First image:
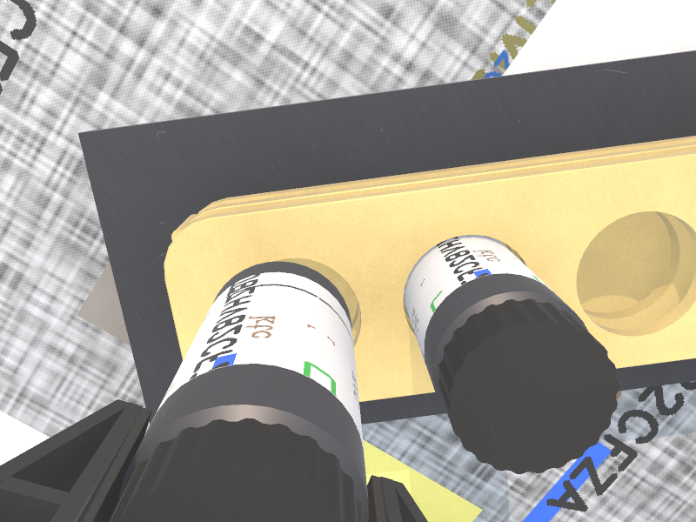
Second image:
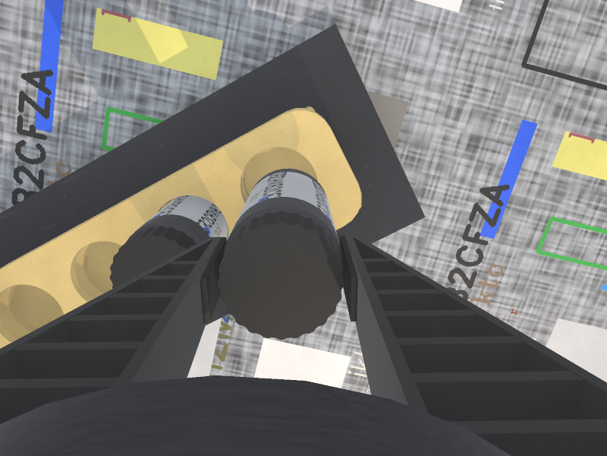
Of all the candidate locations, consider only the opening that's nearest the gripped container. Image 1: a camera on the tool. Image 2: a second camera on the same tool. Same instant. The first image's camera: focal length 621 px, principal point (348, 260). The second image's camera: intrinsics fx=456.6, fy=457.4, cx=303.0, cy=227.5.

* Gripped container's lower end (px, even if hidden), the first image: (280, 326)
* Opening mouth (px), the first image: (296, 320)
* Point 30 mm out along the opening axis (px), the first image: (290, 366)
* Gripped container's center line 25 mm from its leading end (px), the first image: (272, 370)
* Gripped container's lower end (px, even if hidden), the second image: (288, 207)
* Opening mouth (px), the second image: (279, 186)
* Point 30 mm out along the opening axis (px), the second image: (276, 199)
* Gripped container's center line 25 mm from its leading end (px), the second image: (286, 222)
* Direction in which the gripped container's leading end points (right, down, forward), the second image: [-0.01, -0.28, 0.96]
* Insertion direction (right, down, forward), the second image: [-0.01, -0.28, 0.96]
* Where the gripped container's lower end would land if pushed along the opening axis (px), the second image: (289, 197)
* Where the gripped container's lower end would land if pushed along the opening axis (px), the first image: (286, 298)

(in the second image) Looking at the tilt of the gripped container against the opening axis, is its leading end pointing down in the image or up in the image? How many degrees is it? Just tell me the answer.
0°

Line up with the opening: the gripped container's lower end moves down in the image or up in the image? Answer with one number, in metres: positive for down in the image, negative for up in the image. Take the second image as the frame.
-0.0056

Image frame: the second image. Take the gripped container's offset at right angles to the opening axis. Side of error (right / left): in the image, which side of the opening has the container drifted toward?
Right

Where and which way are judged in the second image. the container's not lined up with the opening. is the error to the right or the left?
to the right
